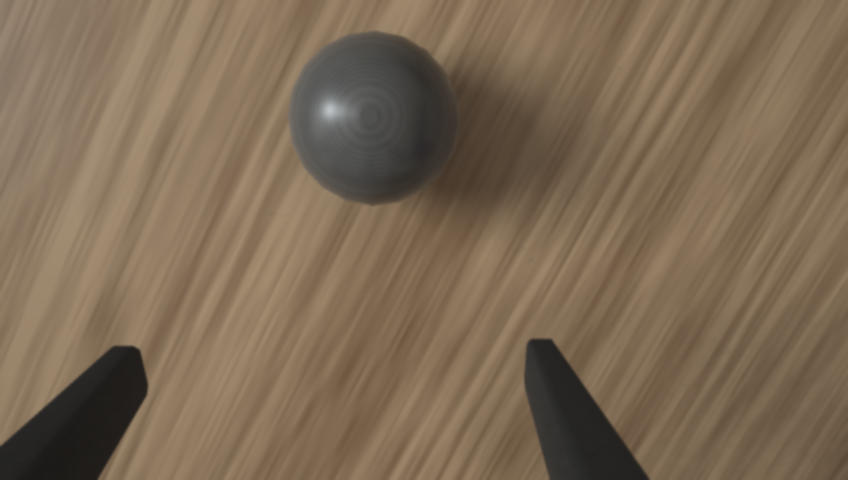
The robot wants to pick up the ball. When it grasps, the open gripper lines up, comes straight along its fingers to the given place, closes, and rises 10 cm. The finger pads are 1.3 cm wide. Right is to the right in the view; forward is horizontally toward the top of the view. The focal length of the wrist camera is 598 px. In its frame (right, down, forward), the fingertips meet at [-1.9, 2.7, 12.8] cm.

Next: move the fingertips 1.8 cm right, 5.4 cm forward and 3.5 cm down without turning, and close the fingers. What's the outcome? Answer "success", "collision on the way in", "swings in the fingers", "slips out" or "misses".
success

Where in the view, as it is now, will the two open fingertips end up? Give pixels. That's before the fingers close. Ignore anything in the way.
[261, 115] and [575, 113]

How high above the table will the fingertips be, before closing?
2.7 cm

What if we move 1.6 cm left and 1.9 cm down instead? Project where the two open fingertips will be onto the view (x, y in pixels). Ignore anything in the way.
[111, 339] and [445, 333]

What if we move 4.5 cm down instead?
[213, 310] and [495, 306]
